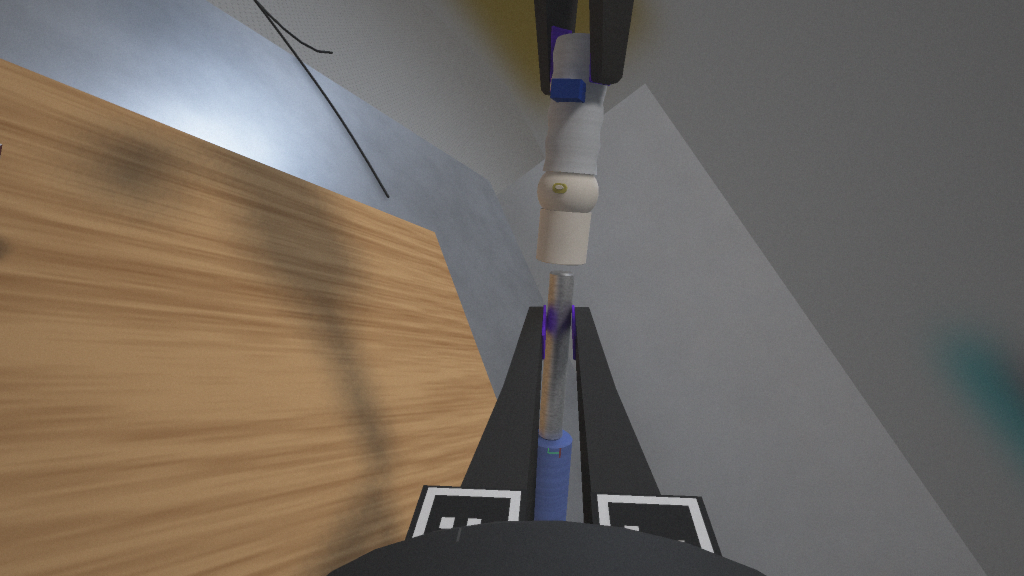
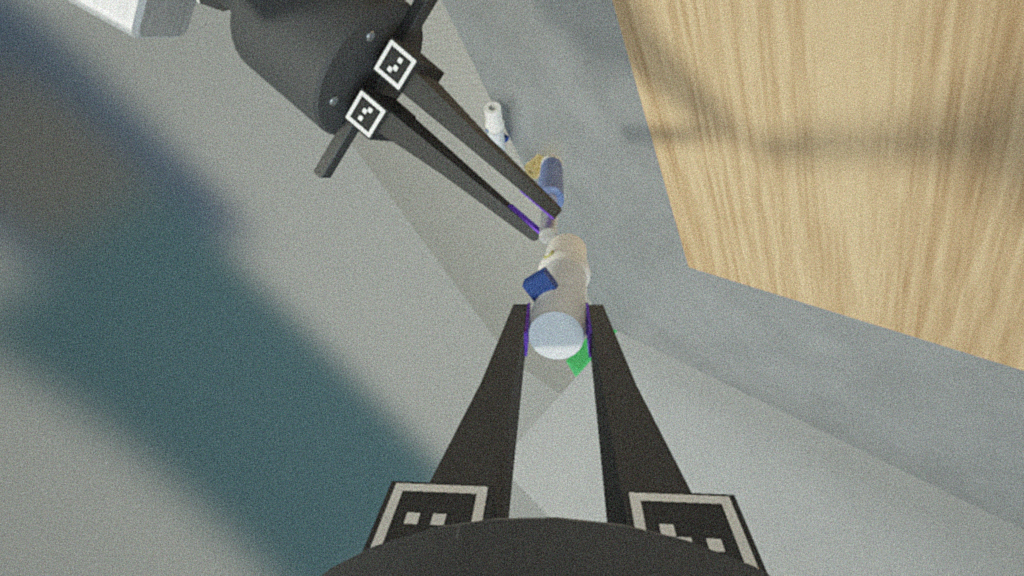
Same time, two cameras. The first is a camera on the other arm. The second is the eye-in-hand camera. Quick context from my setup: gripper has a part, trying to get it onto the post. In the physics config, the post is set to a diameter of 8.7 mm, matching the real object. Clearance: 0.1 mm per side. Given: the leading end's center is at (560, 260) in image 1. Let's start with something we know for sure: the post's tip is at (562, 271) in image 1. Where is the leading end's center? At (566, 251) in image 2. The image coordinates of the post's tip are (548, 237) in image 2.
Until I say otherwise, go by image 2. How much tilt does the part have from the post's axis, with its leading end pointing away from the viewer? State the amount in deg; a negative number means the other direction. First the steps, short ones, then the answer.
If it were straight, the part would be seen about 22° from end-on
It's seen about 22° from end-on
Its tail end leans 22 - 22 = 0°
So: 0
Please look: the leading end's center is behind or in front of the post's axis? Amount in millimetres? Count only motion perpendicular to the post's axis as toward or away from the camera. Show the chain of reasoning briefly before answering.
Image 2: leading end at (566, 251), post at (548, 237)
Image 1: leading end at (560, 260), post at (562, 271)
Let g be the gap along the axis, d the offset away from image 2's camera, and s the offset to the right in image 2
s ≈ 8.6 mm
In image 2 it looks 6.4 mm out along the axis: 0.35 g + 0.93 d - 0.05 s = 6.4
In image 1 it looks 4.1 mm out along the axis: 0.99 g + 0.08 d + 0.09 s = 4.1
Solving: g = 2.9 mm, d = 6.3 mm
So: 6.3 mm behind
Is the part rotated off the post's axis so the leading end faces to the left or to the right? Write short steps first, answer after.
Leading end at (566, 251)
50 mm back along its center line: (560, 301)
If it were straight, that would be at (569, 303)
The difference has a component of 8.7 px to the left
At about 2.72 px/mm, that's 8.7 / 2.72 = 3.2 mm
Its tail end leans asin(3.2 / 50) = 4° that way, so its leading end points to the right
So: Right
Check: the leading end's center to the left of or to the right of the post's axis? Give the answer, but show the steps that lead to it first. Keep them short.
Leading end at (566, 251), post at (548, 237)
Gap along the axis ≈ 2.8 mm
Pushed straight on, it lands at (566, 249)
Its miss has a component of 18.5 px to the right
Scale that way ≈ 2.15 px/mm
Offset = 18.5 / 2.15 = 8.6 mm
So: Right
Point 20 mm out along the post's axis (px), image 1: (566, 213)
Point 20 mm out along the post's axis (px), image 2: (547, 253)
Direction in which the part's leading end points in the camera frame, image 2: [0.14, -0.43, 0.89]
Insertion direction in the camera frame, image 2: [0.08, -0.44, 0.89]
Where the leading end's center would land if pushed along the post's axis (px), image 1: (560, 268)
